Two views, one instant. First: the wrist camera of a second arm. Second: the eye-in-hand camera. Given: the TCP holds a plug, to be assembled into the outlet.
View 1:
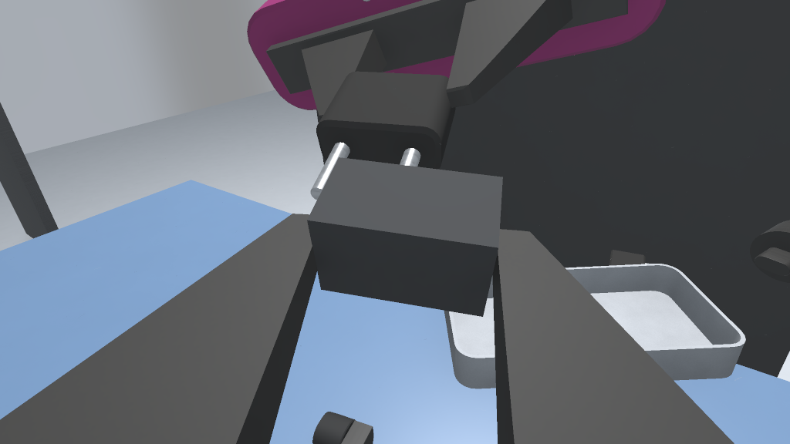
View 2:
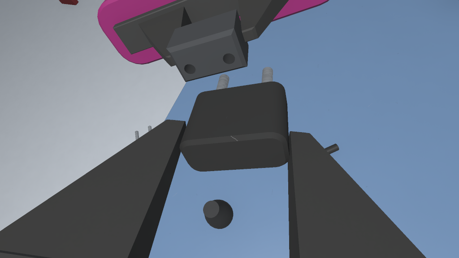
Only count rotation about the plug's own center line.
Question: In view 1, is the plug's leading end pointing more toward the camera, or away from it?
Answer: Toward
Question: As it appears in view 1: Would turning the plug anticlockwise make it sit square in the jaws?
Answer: Yes
